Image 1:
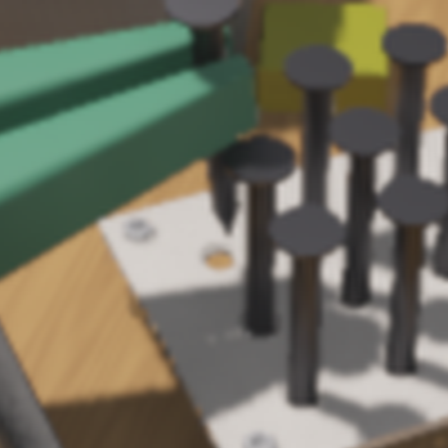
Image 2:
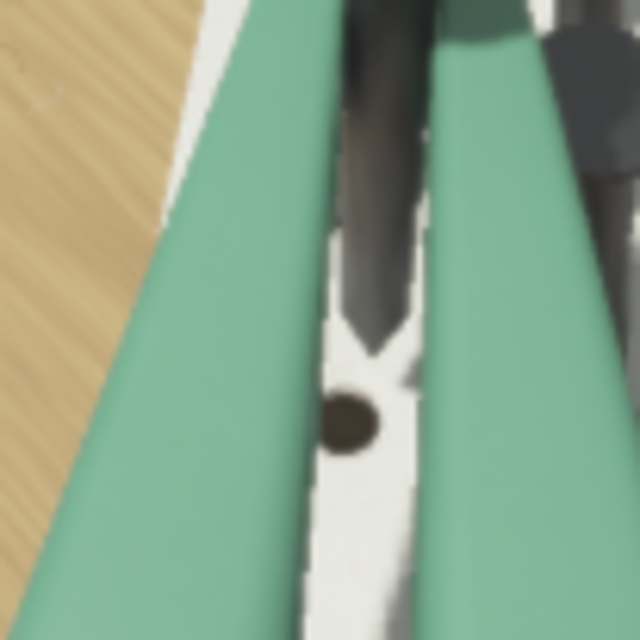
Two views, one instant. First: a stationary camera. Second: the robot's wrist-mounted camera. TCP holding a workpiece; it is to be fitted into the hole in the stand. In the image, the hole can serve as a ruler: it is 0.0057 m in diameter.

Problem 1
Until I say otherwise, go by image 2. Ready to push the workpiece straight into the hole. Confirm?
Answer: No. Tilt the workpiece's back end 4 degrees left and 7 degrees farther from the camera, pivoting on its leading end. Move the workpiece 2.5 mm left. Then slide it straight in.
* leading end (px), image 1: (229, 236)
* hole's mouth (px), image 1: (220, 255)
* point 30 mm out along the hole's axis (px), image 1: (218, 126)
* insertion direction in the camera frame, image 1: [-0.05, 0.71, 0.70]
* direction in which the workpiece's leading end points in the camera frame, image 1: [0.01, 0.62, 0.78]
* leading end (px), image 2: (372, 354)
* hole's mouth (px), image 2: (344, 411)
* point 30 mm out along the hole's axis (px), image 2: (317, 156)
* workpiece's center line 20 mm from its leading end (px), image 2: (380, 212)
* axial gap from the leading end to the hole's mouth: 6.5 mm
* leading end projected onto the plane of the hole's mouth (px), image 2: (376, 405)
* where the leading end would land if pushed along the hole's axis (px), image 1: (229, 263)
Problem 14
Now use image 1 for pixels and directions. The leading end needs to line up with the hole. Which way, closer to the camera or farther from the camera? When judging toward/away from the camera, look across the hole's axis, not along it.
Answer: farther
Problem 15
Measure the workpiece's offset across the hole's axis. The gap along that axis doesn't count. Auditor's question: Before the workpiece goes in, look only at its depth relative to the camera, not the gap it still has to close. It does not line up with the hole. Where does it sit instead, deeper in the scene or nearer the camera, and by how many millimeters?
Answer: Nearer the camera, 2.0 mm
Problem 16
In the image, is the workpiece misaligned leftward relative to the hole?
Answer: No
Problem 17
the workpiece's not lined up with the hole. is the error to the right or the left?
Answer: to the right
